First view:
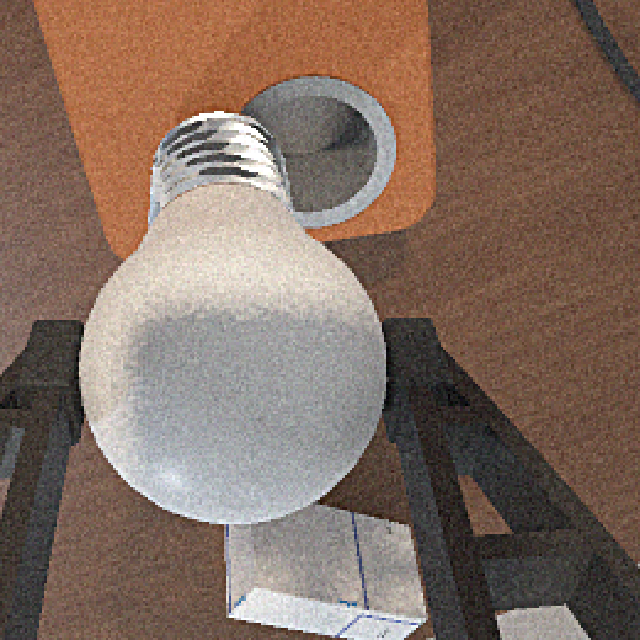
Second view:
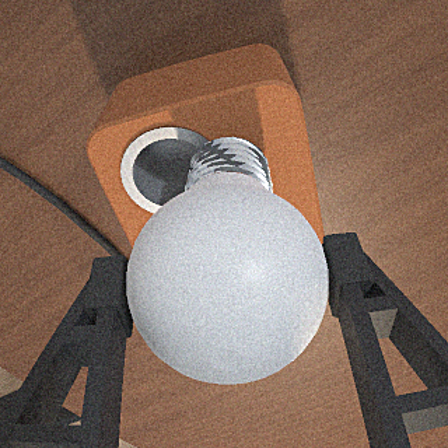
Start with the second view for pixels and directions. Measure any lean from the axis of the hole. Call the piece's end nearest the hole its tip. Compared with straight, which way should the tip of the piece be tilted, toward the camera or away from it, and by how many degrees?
Toward the camera, 4°
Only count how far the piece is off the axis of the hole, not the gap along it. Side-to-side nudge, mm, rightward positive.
-18 mm
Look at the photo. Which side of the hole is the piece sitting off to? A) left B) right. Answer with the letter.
B
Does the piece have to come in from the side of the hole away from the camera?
No
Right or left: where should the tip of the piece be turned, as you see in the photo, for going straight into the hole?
left
